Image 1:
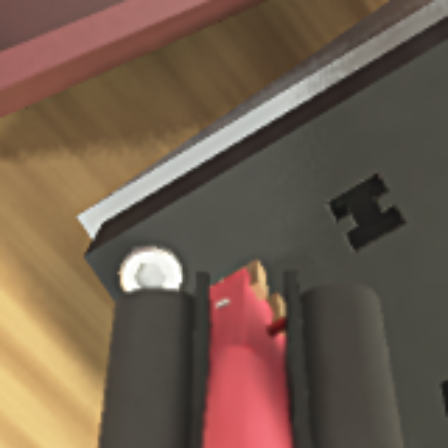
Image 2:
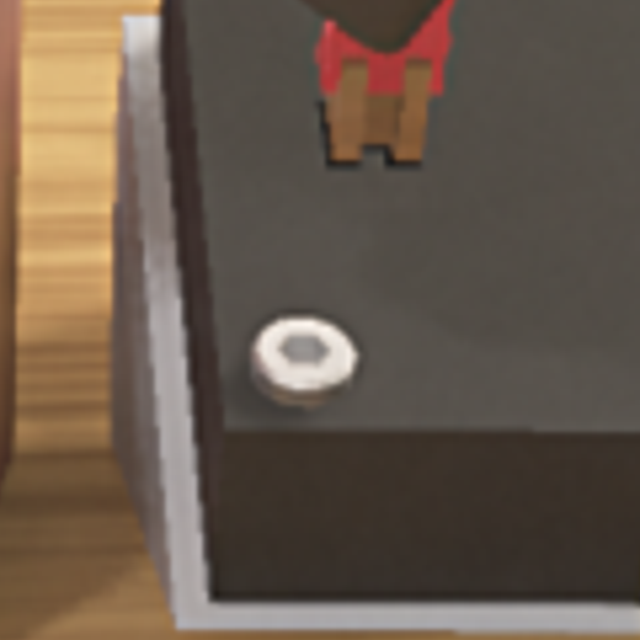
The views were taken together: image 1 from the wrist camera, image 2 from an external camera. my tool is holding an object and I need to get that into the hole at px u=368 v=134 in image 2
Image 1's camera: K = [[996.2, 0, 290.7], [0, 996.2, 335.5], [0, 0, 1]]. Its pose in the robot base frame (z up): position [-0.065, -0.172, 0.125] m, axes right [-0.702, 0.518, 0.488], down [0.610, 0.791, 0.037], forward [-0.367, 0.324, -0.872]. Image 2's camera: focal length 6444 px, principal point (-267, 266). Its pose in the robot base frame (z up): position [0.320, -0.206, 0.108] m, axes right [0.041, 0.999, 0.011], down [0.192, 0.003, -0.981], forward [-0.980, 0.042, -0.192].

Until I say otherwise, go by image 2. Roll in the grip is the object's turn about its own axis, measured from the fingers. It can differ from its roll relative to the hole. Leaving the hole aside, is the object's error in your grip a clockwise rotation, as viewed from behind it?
No

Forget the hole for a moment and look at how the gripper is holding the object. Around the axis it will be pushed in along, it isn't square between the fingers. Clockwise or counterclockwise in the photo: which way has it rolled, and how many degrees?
counterclockwise, 30 degrees

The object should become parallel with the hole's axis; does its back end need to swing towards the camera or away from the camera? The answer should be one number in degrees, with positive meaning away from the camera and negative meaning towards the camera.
0

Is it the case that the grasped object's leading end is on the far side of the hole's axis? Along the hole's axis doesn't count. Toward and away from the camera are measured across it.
no

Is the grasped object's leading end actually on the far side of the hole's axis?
no

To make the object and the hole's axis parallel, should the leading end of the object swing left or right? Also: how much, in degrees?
0°

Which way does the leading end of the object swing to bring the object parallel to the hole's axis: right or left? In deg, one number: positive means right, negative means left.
0

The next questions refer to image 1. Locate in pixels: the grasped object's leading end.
(247, 296)

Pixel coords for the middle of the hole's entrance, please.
(365, 213)

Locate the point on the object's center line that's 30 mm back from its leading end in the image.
(249, 419)

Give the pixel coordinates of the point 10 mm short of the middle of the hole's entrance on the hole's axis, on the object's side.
(377, 234)

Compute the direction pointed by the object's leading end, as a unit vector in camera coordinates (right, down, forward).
[-0.05, -0.34, 0.94]

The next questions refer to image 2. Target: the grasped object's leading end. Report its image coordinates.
(373, 132)

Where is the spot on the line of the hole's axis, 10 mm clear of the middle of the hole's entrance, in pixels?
(381, 24)

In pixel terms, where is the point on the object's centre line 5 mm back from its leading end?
(379, 75)

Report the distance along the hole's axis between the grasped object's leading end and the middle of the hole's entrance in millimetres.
13 mm

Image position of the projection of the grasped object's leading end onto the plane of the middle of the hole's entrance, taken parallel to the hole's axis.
(357, 273)

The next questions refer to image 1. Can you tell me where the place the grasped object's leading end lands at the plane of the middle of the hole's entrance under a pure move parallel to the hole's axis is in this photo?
(246, 262)

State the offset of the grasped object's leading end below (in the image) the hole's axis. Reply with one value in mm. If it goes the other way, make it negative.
6

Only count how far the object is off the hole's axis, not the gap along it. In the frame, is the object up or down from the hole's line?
It's down from the line in the frame.
